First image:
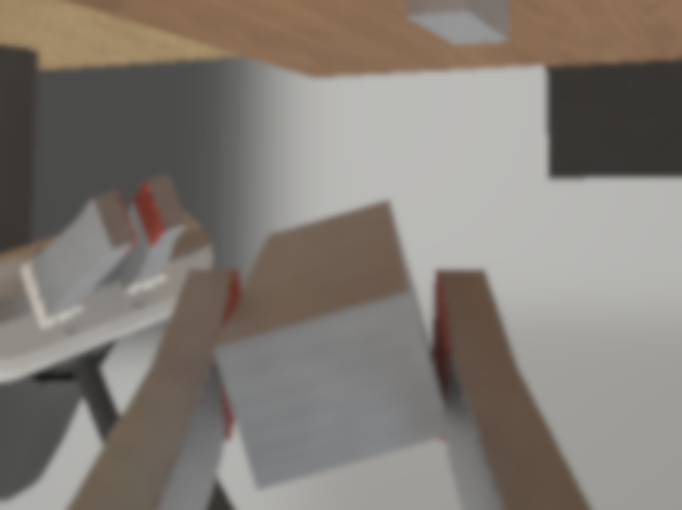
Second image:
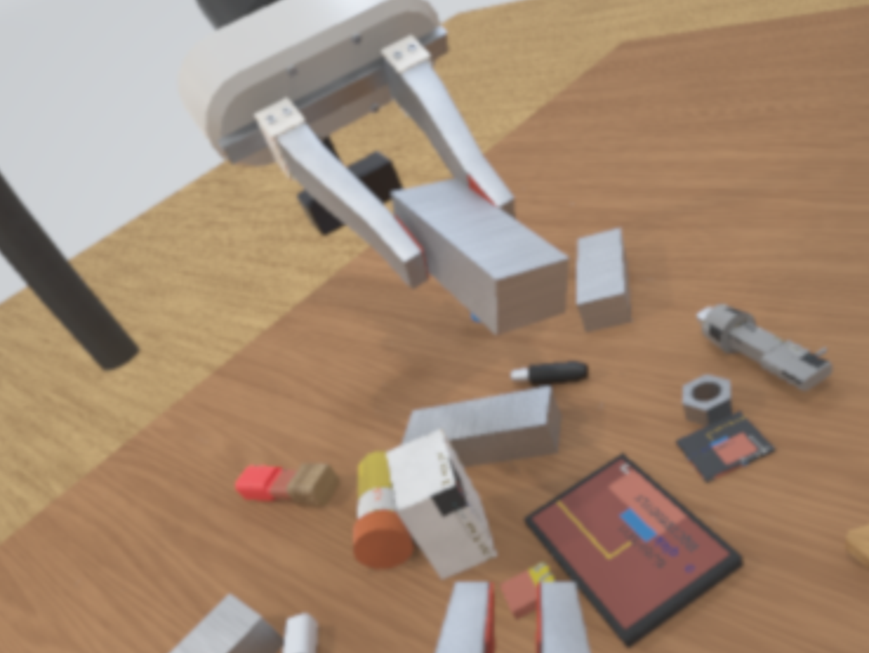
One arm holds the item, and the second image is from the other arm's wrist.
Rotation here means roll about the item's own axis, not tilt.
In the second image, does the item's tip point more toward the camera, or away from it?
toward

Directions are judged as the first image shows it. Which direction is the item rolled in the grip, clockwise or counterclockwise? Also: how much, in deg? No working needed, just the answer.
counterclockwise, 16 deg

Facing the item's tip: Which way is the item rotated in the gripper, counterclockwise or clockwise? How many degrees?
clockwise, 16 deg
